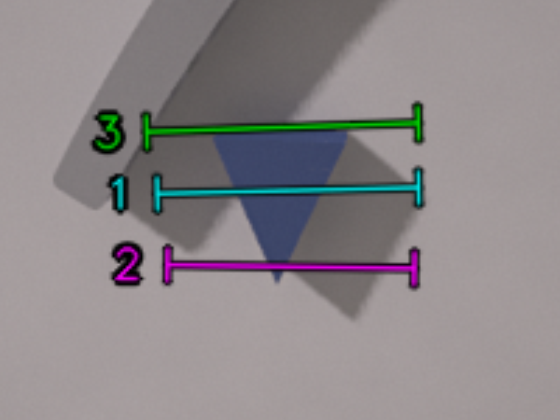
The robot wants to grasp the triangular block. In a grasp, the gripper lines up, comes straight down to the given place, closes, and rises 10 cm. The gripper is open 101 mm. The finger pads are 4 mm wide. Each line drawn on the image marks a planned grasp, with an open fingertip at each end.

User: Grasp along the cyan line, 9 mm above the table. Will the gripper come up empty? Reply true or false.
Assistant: false
